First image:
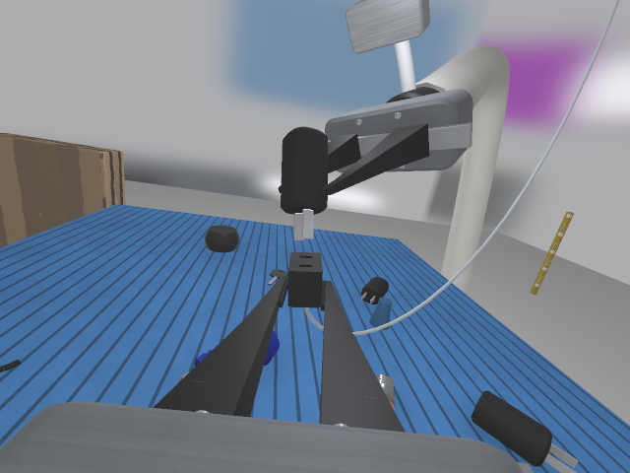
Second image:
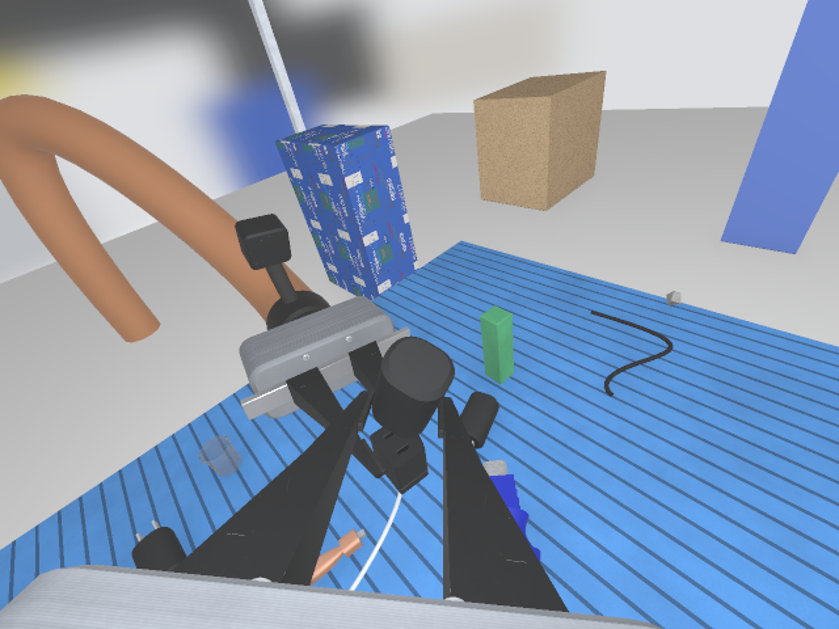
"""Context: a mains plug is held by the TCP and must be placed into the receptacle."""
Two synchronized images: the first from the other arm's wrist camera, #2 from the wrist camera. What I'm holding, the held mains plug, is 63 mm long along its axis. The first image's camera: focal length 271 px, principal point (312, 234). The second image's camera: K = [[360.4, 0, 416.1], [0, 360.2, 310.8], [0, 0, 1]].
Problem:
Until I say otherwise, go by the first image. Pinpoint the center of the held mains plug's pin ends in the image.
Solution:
(303, 239)

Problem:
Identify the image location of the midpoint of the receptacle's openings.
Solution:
(305, 261)

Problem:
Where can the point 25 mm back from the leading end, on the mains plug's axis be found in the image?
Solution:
(303, 198)

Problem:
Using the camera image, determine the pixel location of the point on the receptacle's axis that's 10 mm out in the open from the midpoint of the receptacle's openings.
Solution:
(306, 245)

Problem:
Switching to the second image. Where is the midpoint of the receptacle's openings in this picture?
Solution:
(396, 441)

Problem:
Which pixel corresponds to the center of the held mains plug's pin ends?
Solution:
(396, 422)

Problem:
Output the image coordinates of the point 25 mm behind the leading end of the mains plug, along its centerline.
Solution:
(404, 403)

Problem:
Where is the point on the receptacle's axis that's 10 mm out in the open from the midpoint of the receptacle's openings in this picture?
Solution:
(394, 429)

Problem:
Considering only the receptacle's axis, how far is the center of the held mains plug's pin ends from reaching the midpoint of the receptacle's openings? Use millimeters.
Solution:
14 mm

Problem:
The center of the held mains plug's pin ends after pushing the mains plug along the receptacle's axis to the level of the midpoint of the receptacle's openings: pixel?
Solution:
(399, 439)

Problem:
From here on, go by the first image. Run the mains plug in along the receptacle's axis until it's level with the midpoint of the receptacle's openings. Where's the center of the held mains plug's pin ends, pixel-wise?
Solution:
(302, 260)

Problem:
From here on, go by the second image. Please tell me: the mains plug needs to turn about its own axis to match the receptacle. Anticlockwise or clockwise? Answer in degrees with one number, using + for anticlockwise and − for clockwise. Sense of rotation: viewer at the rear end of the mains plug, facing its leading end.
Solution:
-25

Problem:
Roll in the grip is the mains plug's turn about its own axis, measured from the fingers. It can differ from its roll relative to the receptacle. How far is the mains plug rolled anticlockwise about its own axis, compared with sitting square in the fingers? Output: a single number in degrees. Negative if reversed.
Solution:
-24

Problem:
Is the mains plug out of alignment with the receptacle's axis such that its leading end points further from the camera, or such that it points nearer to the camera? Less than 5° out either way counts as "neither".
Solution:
Further

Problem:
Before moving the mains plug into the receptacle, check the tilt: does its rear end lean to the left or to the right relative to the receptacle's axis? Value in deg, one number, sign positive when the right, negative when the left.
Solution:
12

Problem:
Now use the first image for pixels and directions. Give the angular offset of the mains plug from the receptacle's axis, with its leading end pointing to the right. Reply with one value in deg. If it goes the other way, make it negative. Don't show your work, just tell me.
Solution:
1

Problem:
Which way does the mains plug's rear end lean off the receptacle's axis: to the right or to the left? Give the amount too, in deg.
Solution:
1° left
